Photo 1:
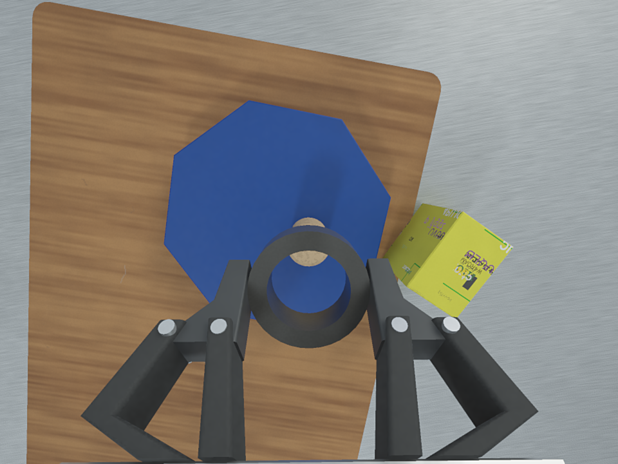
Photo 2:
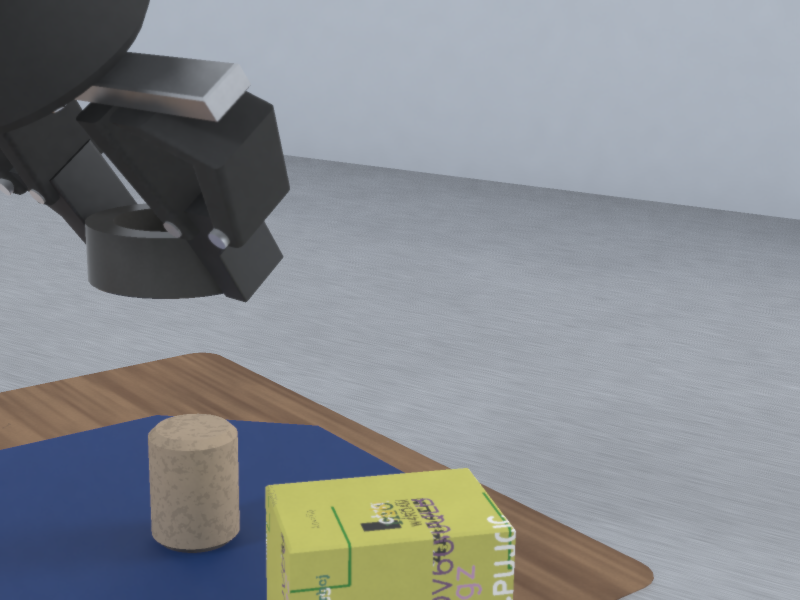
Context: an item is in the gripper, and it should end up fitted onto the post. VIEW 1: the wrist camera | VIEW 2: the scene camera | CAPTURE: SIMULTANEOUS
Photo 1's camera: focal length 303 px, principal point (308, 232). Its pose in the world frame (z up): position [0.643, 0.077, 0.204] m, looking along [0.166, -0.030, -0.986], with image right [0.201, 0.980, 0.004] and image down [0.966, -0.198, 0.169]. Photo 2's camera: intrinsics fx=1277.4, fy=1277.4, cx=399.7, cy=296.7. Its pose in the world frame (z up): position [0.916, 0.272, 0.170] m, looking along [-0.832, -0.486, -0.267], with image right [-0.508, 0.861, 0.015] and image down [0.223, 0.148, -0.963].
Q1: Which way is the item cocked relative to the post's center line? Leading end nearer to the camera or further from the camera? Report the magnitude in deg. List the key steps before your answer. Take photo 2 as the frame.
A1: If it were straight, the item would be seen about 75° from end-on
It's seen about 75° from end-on
Its rear end leans 75 - 75 = 0°
Answer: 0°
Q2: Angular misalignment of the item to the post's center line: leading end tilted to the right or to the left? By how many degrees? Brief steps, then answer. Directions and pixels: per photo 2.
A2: Leading end at (175, 276)
10 mm back along its center line: (174, 236)
If it were straight, that would be at (174, 236)
The difference has a component of 0.0 px to the left
At about 4.14 px/mm, that's 0.0 / 4.14 = 0.0 mm
Its rear end leans asin(0.0 / 10) = 0° that way
Answer: 0°
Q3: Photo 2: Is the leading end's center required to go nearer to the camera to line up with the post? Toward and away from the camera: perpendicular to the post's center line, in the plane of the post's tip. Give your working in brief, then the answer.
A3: Photo 2: leading end at (175, 276), post at (192, 426)
Photo 1: leading end at (308, 278), post at (308, 246)
Let g be the gap along the axis, d the offset away from photo 2's camera, and s the offset to the right in photo 2
s ≈ -3.1 mm
In photo 2 it looks 37.2 mm out along the axis: 0.93 g + 0.36 d = 37.2
In photo 1 it looks -0.1 mm across the axis (right is positive): -0.78 d + 0.63 s = -0.1
Solving: g = 40.9 mm, d = -2.4 mm
Answer: No
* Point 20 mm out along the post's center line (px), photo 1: (308, 255)
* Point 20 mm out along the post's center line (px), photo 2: (190, 352)
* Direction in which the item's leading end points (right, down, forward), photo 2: [-0.01, 0.96, 0.27]
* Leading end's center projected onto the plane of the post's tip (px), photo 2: (180, 430)
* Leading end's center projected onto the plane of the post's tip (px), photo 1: (308, 253)
